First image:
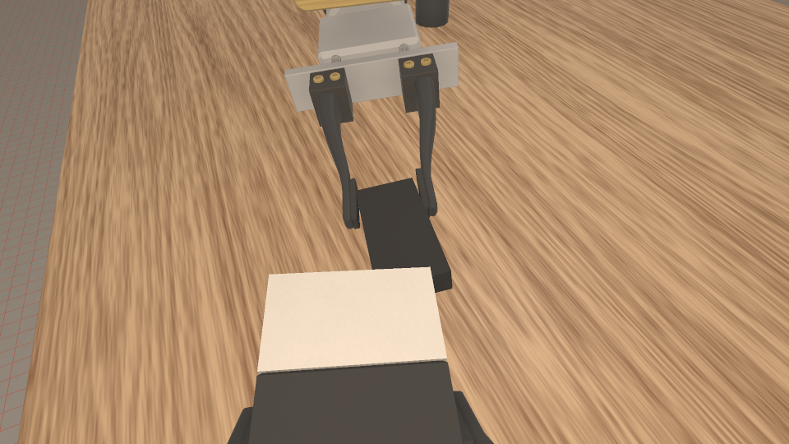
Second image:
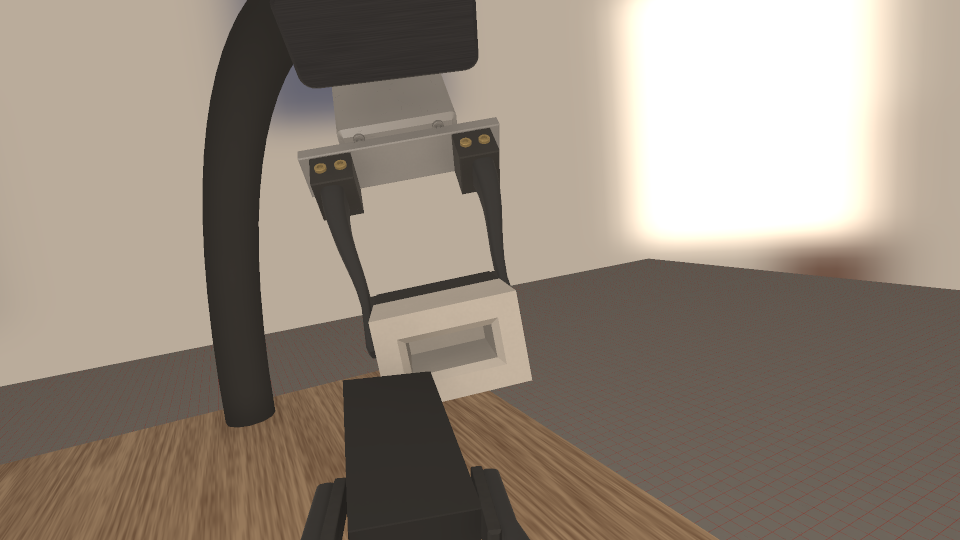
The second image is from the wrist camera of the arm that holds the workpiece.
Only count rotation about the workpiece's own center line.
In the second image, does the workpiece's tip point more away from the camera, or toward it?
Away

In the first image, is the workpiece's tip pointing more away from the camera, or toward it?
Toward
